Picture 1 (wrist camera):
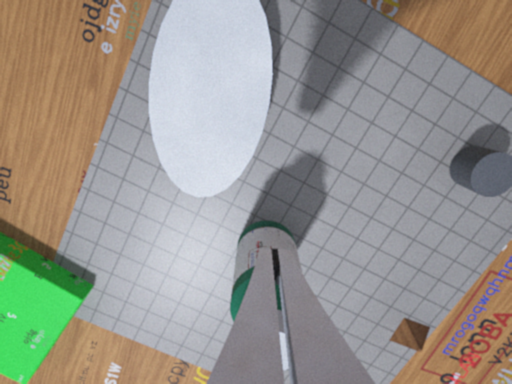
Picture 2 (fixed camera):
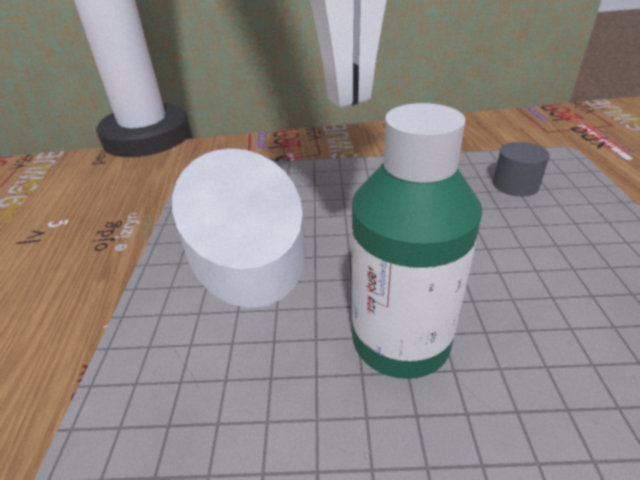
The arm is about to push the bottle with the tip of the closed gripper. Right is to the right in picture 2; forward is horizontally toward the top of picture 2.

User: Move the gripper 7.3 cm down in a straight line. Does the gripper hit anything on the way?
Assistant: No.
